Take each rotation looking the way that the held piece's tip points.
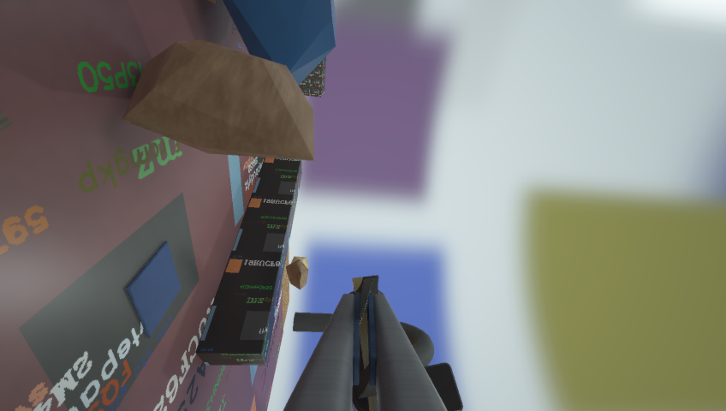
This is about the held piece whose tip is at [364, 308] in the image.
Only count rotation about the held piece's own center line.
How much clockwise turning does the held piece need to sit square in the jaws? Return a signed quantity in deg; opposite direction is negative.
-19
